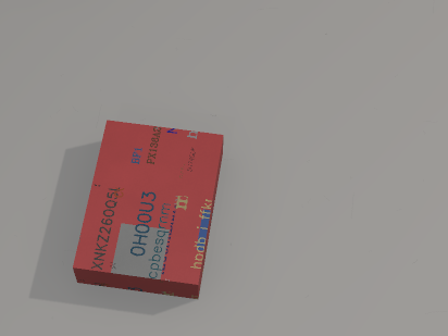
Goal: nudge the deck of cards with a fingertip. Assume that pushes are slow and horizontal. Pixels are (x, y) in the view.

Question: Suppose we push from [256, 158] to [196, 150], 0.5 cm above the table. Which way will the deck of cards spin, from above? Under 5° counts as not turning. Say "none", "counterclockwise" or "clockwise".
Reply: counterclockwise
